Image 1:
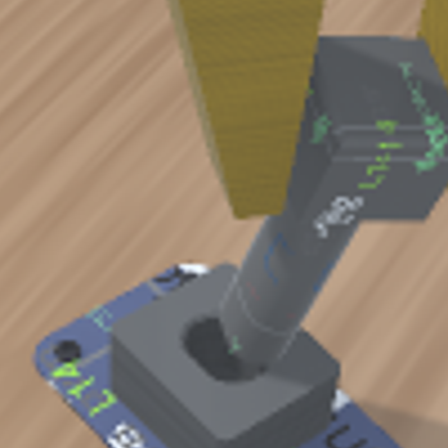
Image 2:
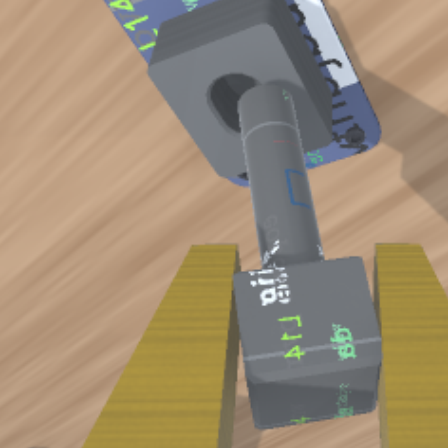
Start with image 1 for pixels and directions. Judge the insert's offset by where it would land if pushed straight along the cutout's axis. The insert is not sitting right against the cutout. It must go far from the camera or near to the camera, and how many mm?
Near to the camera, by 3 mm.
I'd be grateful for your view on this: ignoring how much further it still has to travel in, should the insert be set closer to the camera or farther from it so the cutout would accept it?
closer
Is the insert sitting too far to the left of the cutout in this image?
No
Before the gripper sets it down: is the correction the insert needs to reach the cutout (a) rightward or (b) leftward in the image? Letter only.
b
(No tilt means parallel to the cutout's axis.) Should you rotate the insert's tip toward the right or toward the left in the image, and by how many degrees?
Toward the right, 13.3°
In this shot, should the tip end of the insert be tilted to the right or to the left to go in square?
It should be tilted to the right.
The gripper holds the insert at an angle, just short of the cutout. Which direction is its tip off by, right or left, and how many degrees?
Left, 13.3 degrees
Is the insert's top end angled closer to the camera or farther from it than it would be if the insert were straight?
It's angled closer to the camera.
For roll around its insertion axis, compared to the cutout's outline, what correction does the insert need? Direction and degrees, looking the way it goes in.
Counterclockwise 23.0°
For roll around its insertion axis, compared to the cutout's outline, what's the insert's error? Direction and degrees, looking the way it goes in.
Clockwise 23.0°
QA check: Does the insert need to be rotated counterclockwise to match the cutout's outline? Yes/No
Yes
